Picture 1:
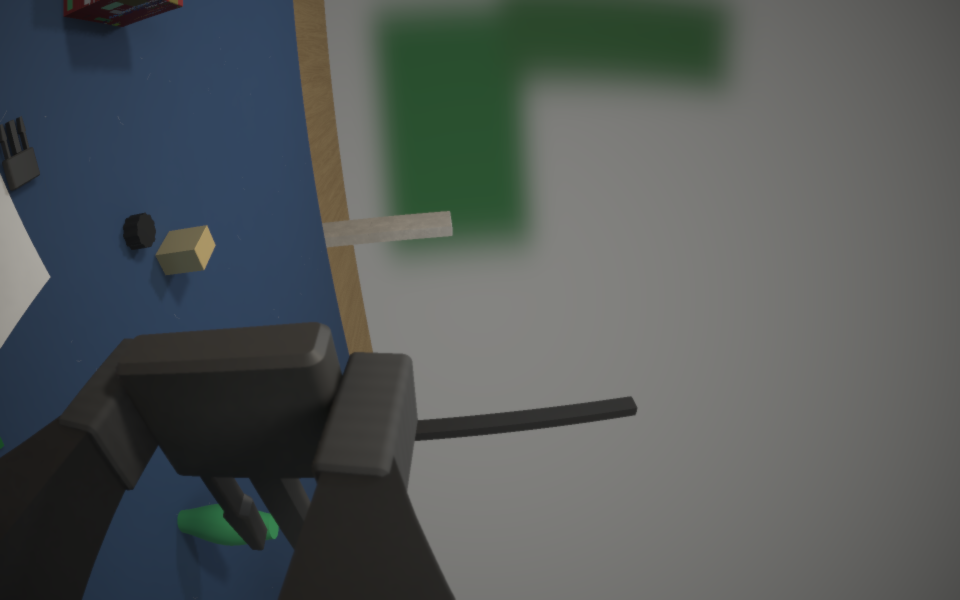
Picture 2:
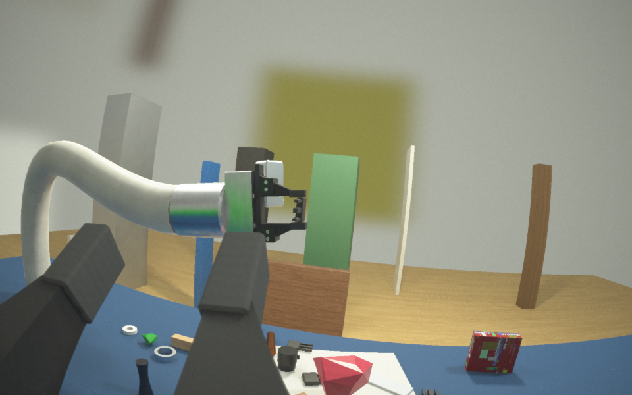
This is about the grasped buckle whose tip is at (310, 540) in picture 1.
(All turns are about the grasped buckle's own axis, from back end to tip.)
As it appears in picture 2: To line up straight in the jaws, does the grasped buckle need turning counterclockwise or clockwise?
counterclockwise
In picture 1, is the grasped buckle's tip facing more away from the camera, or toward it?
away
